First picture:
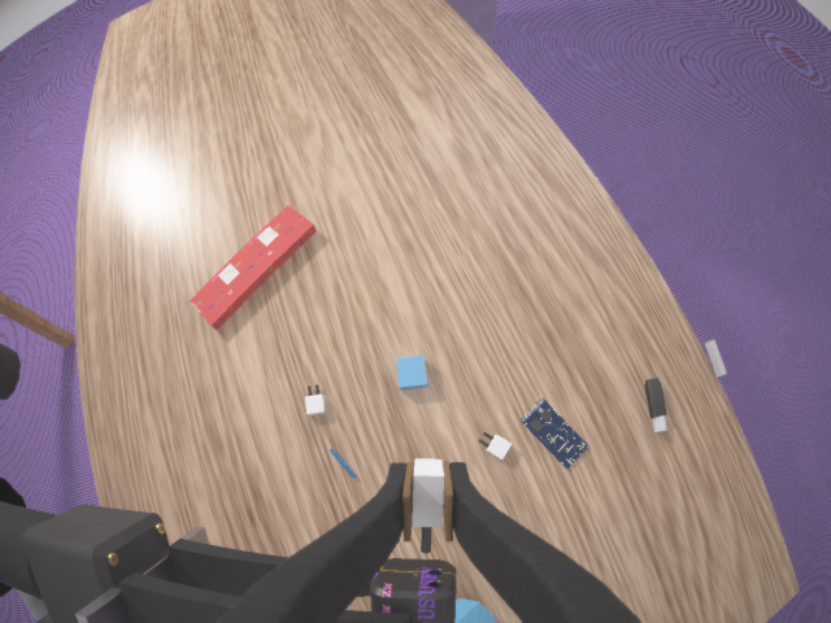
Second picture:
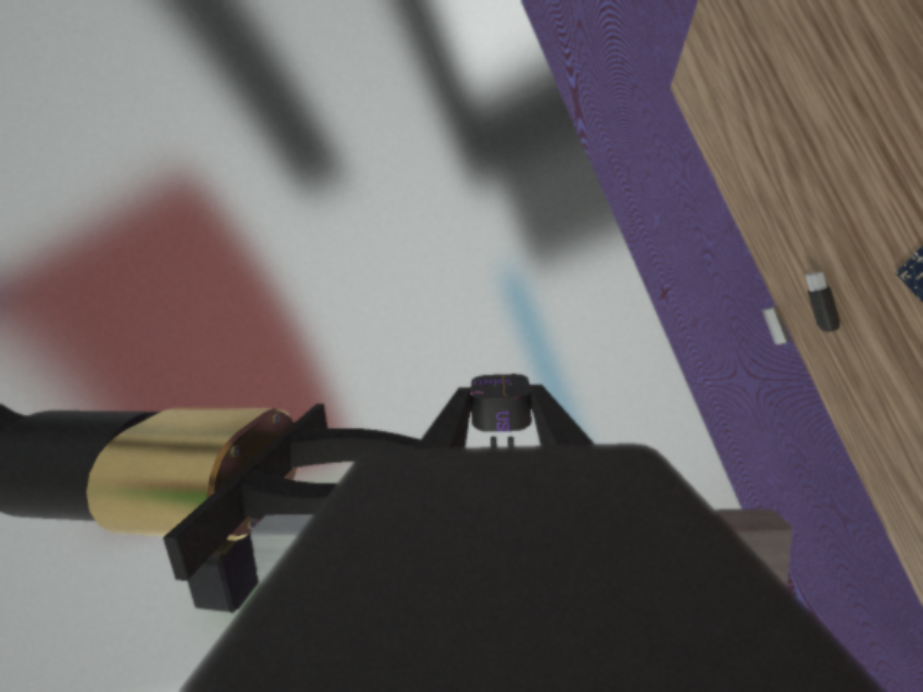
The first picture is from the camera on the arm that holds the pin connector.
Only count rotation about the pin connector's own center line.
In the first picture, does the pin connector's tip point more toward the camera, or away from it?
Away
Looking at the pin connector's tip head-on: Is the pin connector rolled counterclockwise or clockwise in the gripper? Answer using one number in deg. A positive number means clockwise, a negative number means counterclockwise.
0
